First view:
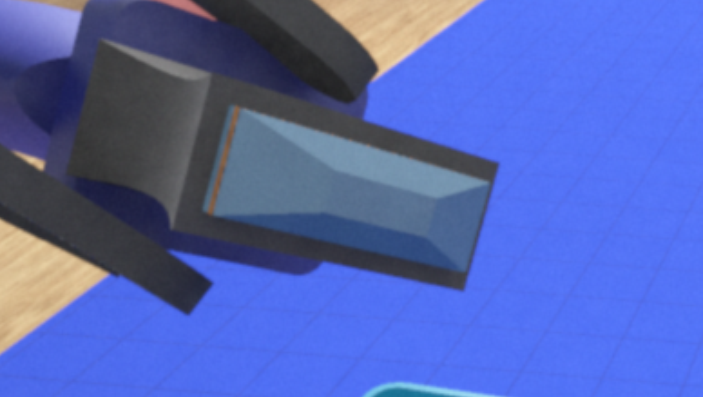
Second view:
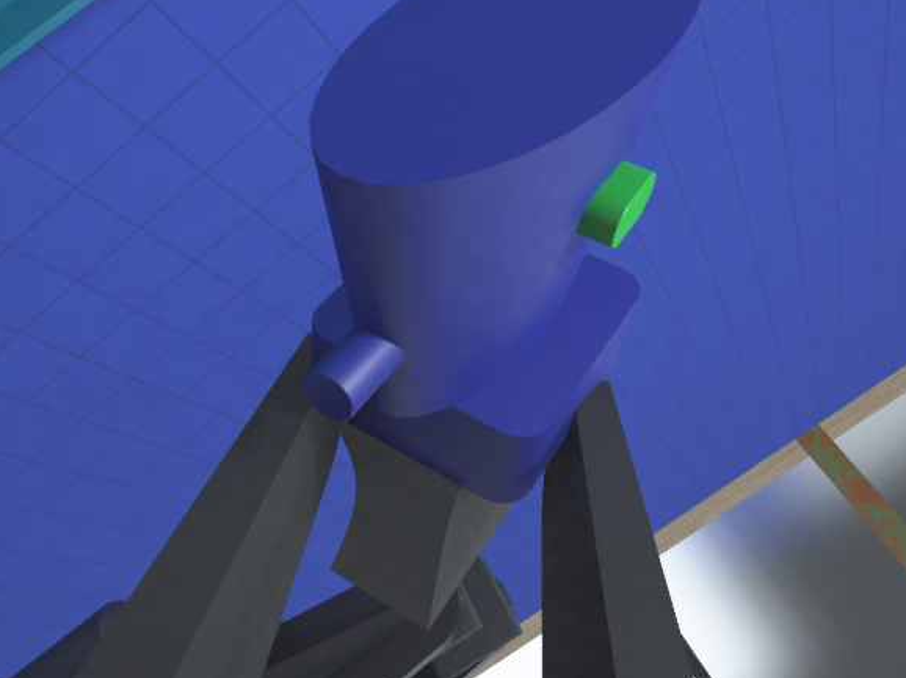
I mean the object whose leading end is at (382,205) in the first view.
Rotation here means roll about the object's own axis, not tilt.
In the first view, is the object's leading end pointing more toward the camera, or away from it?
Toward

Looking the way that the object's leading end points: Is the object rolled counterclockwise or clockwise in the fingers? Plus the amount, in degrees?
Clockwise, 23 degrees
